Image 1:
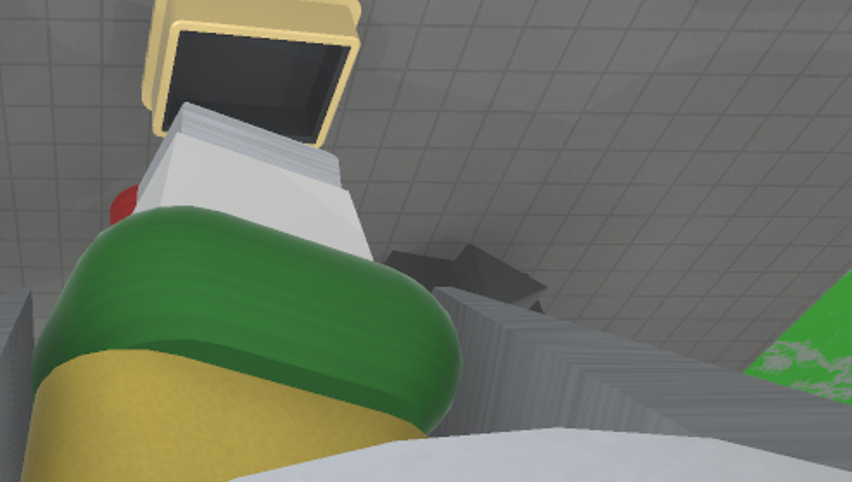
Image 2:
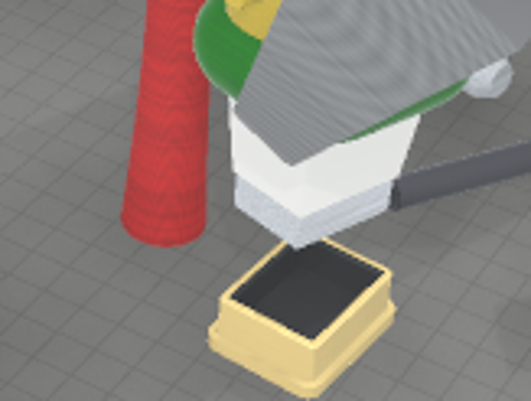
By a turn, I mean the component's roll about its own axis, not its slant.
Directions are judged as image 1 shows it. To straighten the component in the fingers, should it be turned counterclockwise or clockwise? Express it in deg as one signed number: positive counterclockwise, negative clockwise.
+20
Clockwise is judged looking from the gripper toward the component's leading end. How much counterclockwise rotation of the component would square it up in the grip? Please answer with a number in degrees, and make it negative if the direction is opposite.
+20
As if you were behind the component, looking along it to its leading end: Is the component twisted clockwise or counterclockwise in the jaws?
clockwise
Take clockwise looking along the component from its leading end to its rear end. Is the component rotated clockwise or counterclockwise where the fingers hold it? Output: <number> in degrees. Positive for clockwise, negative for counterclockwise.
-20
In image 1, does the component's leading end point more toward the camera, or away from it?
away
